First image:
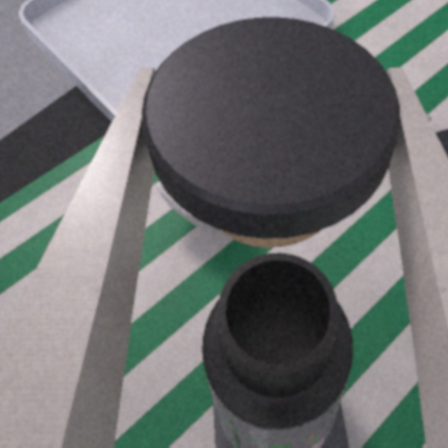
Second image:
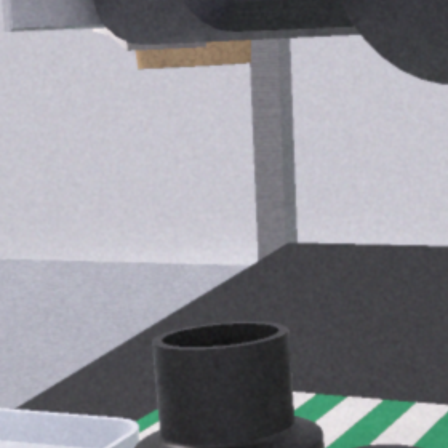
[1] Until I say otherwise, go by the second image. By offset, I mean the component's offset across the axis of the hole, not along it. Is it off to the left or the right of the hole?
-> left

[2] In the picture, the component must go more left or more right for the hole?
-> More right

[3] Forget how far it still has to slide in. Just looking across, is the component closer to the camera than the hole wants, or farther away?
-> closer
